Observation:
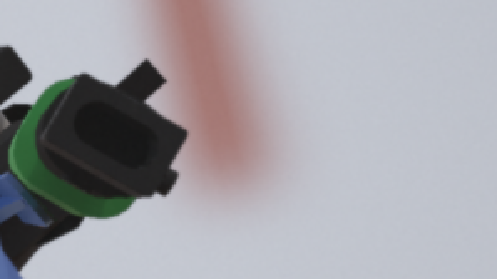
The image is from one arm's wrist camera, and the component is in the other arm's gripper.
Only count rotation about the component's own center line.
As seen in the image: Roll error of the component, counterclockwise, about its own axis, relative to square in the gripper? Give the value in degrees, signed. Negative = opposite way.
+18
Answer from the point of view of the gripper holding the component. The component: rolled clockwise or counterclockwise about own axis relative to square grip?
clockwise
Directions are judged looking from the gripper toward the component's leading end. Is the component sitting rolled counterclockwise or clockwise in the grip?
clockwise
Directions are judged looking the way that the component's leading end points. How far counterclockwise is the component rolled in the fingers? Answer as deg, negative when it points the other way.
-18
